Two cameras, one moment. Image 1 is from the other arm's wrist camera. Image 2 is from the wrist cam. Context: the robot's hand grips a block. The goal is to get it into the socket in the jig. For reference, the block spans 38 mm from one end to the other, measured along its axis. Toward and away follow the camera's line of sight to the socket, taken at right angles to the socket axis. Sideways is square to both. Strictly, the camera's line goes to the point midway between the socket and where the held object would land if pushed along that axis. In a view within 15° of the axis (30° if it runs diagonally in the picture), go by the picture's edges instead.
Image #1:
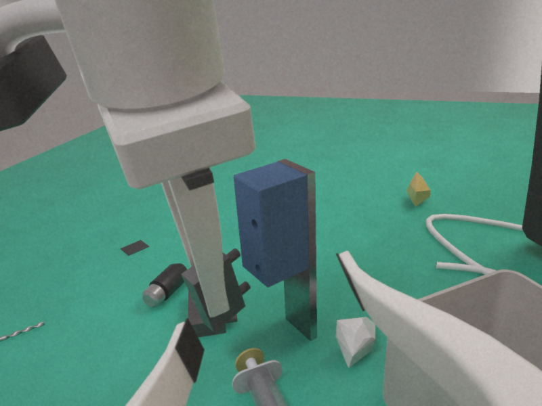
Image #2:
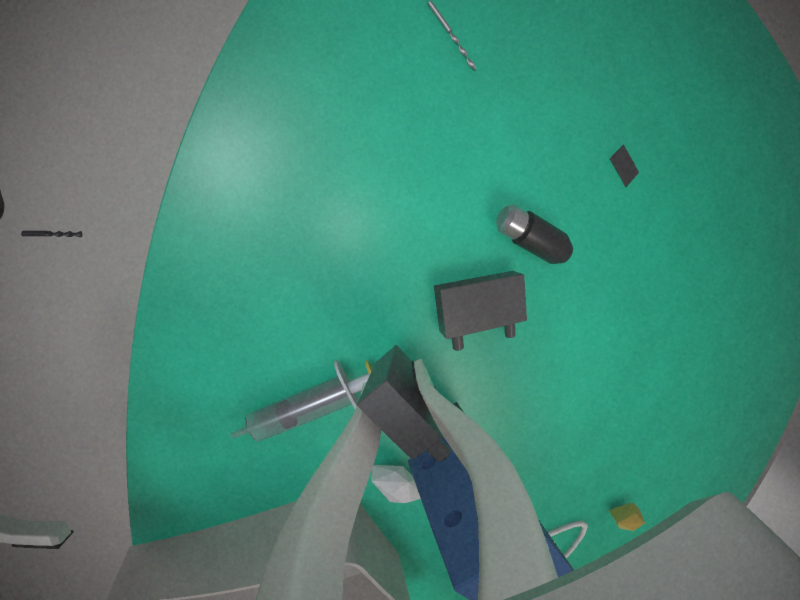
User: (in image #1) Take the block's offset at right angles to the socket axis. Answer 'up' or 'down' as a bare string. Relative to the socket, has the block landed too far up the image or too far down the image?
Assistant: down

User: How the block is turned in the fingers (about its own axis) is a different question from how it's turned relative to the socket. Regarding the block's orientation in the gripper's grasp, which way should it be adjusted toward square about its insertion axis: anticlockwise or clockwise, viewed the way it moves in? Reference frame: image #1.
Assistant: Anticlockwise

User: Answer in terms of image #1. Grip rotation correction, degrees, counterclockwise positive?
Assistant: +2°

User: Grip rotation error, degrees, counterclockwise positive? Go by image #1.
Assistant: -2°

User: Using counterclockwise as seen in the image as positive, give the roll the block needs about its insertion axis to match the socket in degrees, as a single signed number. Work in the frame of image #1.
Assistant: 7

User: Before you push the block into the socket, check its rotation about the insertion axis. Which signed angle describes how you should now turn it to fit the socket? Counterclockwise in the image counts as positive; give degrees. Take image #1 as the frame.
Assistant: +7°

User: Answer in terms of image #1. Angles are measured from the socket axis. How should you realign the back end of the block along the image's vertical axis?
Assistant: Tilt it up

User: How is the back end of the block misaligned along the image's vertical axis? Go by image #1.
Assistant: Tilted down

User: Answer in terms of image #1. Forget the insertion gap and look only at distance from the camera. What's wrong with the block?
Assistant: Too far from the camera.

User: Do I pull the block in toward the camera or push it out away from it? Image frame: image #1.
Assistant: Pull it in toward the camera, 21 mm.
